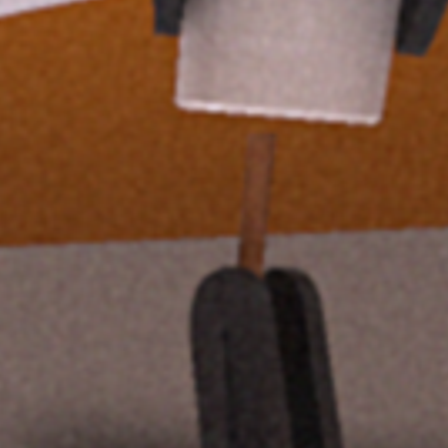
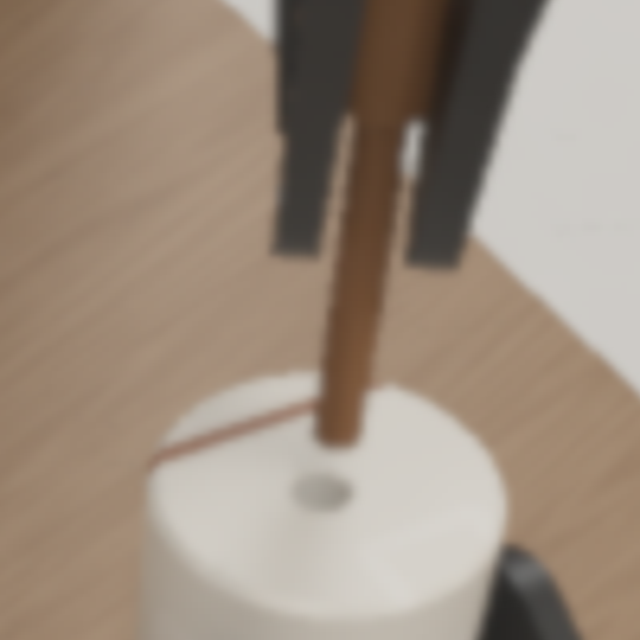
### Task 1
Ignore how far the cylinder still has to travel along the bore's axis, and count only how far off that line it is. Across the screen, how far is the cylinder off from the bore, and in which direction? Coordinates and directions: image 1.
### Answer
2.5 mm to the left
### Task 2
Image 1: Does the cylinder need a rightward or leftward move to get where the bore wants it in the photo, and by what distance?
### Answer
Rightward, 2.5 mm
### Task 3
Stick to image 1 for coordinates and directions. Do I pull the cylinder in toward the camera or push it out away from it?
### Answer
Pull it in toward the camera, 2.1 mm.
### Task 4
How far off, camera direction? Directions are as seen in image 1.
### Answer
2.1 mm too far from the camera.
